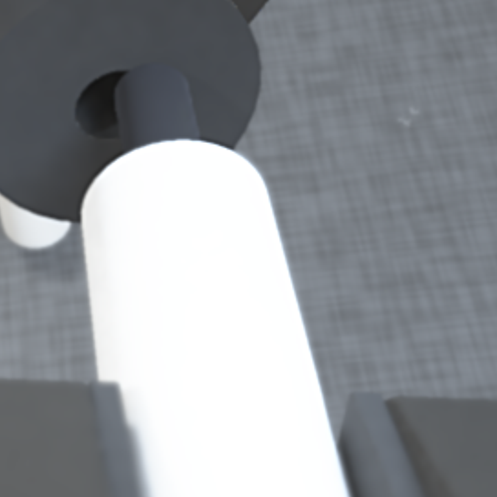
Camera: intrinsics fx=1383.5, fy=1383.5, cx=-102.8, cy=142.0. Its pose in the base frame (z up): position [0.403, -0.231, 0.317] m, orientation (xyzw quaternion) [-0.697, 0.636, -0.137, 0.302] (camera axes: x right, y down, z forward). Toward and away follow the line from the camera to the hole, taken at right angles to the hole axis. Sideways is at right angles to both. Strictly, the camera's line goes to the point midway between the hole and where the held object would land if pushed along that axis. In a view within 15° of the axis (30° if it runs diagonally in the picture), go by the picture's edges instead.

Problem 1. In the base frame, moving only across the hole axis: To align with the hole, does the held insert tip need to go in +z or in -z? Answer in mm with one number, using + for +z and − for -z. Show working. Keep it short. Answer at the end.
Move right ≈ -2.0 mm, along [0.41, -0.88, 0.23]
Move away from the camera ≈ 0.1 mm, along [-0.13, -0.31, -0.94]
z: -2.0 × 0.23 + 0.1 × -0.94 = -0.6 mm
=> -0.6
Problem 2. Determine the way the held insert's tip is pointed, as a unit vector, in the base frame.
[0.96, 0.17, -0.24]
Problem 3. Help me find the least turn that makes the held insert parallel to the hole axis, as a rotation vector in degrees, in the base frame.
[3, 1, 11]
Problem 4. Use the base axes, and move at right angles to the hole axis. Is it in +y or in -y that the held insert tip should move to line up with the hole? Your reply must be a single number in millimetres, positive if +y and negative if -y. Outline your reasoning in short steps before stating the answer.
Move right ≈ -2.0 mm, along [0.41, -0.88, 0.23]
Move away from the camera ≈ 0.1 mm, along [-0.13, -0.31, -0.94]
y: -2.0 × -0.88 + 0.1 × -0.31 = 1.7 mm
=> 1.7
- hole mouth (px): (115, 106)
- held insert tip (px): (151, 91)
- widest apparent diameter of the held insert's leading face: 75 px
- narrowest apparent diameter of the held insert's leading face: 58 px
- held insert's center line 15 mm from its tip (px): (189, 297)
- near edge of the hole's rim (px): (100, 77)
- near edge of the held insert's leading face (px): (137, 64)
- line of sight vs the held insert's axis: 37°
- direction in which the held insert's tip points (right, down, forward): [0.03, -0.63, 0.78]
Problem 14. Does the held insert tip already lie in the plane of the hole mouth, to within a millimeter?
yes
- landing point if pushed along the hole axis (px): (148, 86)
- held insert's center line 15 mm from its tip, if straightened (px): (256, 284)
